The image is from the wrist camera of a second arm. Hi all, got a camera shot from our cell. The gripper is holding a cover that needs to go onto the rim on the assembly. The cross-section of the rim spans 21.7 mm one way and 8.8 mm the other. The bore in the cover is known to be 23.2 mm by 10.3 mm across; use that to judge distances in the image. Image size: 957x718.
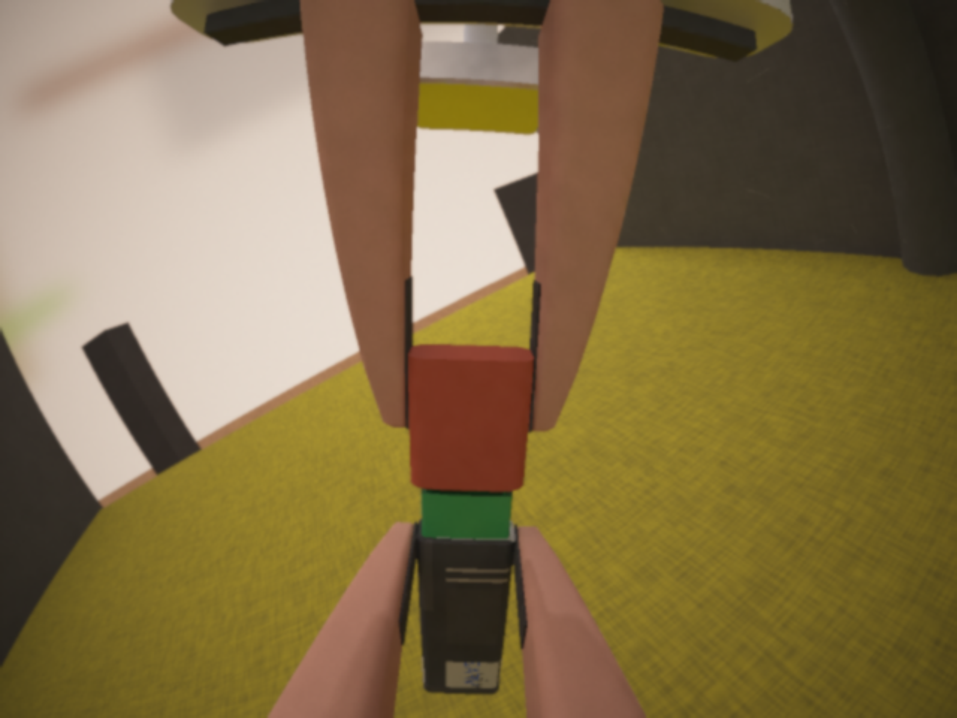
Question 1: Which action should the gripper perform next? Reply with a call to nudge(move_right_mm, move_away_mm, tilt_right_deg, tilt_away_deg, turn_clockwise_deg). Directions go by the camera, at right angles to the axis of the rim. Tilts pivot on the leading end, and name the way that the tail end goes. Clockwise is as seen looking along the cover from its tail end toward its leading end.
nudge(0.0, 0.0, 0, 0, 0)

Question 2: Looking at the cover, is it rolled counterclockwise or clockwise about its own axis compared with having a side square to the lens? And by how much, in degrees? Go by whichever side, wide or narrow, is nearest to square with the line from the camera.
0.0°

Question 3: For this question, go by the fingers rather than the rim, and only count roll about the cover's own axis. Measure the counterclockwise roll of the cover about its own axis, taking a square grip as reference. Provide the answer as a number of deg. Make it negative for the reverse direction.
0.0

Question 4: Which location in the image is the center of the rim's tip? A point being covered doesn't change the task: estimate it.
[467, 486]

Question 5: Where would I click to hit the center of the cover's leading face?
[467, 476]

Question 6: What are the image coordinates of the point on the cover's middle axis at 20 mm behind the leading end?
[469, 397]

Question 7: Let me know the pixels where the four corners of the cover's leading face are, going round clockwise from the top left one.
[415, 461], [520, 464], [525, 492], [408, 488]

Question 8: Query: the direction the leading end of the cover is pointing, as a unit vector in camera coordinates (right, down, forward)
[-0.03, 0.96, 0.26]

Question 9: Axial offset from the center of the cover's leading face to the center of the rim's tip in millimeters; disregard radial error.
2.8 mm

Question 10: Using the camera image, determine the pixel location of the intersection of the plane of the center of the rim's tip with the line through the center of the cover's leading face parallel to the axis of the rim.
[467, 486]

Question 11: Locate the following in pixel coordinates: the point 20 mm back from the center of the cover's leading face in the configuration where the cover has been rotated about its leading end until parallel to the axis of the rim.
[469, 397]
